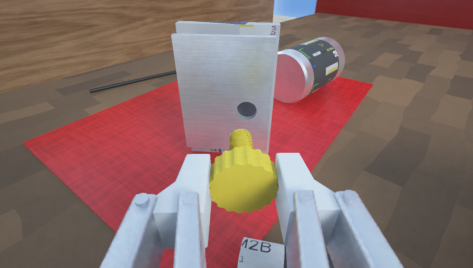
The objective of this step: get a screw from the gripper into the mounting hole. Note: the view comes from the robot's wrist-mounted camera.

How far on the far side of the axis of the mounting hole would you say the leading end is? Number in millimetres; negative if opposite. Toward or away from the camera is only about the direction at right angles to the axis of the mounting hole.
-3.4
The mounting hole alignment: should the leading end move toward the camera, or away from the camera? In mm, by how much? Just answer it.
3.4 mm away
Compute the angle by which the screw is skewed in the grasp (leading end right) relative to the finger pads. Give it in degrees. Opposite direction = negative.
0
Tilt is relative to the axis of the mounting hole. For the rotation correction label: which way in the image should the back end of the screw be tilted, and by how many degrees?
Left, 7°
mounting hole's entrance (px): (246, 110)
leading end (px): (240, 137)
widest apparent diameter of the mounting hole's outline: 20 px
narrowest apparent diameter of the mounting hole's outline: 18 px
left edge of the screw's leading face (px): (229, 136)
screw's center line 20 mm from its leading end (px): (242, 162)
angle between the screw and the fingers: 0°
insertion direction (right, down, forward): [0.09, -0.56, 0.82]
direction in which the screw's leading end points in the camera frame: [-0.02, -0.57, 0.82]
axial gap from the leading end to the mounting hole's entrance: 35.7 mm
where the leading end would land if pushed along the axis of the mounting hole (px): (244, 106)
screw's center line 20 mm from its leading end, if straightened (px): (237, 162)
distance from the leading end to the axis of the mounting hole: 3.7 mm
